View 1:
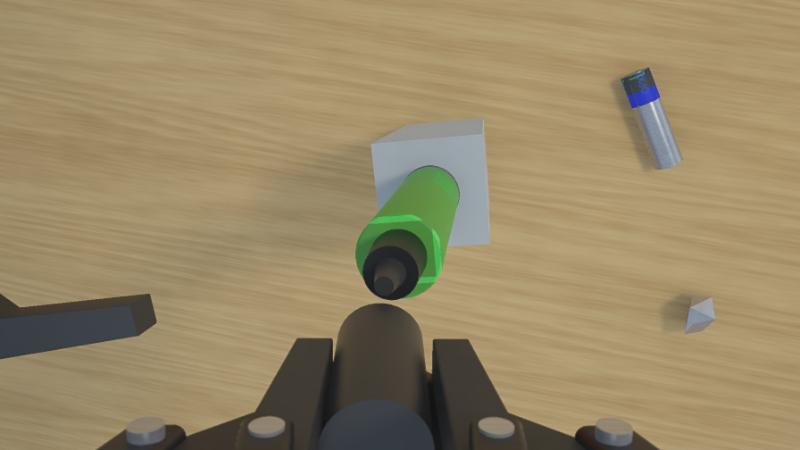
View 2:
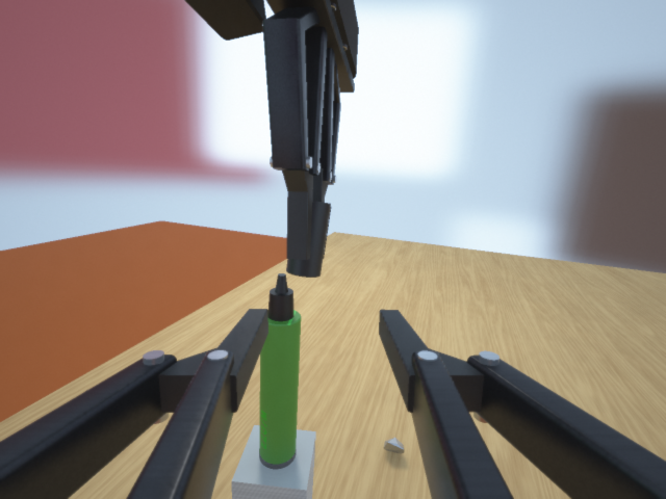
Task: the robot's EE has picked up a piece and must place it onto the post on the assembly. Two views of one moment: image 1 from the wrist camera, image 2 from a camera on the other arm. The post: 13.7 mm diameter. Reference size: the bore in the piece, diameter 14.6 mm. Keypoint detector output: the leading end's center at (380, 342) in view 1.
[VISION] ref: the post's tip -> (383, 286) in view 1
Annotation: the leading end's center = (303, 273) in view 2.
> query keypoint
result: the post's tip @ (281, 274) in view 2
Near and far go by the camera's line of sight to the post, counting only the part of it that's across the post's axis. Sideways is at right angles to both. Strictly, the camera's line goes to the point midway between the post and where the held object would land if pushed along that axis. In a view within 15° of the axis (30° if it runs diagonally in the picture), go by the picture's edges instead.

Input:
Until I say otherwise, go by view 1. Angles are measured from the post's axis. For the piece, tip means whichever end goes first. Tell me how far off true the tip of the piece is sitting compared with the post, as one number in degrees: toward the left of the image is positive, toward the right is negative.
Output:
9°

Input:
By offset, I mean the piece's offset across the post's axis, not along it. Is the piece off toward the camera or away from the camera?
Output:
away from the camera
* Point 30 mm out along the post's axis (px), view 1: (354, 343)
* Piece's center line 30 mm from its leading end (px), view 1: (377, 426)
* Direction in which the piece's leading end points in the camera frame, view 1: [-0.01, -0.28, 0.96]
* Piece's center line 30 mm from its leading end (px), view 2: (311, 213)
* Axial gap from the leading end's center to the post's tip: 2.1 mm
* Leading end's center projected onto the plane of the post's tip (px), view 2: (303, 277)
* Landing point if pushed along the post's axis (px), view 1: (381, 338)

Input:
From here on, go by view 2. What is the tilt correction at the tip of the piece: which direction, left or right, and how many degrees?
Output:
Right, 6°

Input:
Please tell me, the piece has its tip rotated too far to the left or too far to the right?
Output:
Too far to the left.

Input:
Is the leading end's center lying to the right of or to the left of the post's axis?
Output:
Right

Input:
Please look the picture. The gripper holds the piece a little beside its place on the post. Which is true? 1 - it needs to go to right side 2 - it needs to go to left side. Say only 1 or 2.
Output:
2
